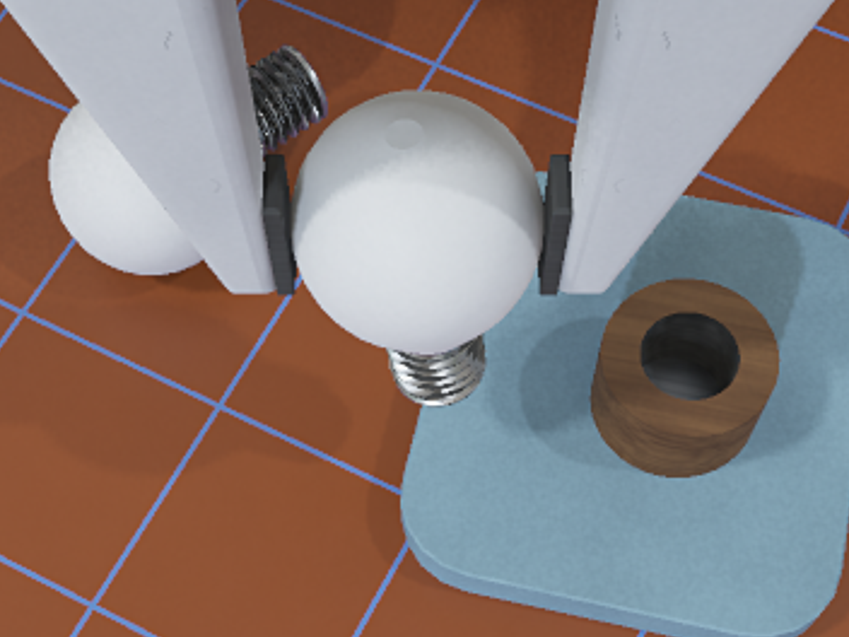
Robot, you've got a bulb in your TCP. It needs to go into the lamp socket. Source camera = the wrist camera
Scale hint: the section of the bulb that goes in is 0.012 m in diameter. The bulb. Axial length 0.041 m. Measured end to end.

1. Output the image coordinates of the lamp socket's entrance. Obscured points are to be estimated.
[689, 355]
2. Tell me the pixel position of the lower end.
[438, 368]
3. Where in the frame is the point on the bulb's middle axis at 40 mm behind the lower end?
[404, 141]
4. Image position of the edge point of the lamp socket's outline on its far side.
[695, 312]
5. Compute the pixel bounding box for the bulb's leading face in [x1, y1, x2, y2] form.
[393, 330, 484, 408]
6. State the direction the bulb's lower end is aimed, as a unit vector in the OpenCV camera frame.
[0.10, 0.43, 0.90]
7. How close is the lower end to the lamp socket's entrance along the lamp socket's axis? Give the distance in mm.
3.2 mm
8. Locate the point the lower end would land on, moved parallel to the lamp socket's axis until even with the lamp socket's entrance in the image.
[439, 380]
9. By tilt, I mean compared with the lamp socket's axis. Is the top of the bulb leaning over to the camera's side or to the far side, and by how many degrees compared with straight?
To the far side, 4 degrees.
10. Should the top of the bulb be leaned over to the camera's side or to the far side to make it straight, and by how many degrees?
To the camera's side, 4 degrees.
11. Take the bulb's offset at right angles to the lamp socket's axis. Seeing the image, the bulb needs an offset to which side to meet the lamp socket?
The right
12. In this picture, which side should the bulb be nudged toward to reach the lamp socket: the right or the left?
It should be nudged toward the right.
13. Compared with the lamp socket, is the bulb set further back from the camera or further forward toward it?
Further forward
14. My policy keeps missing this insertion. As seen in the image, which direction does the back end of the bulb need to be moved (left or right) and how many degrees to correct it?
Right, 5 degrees
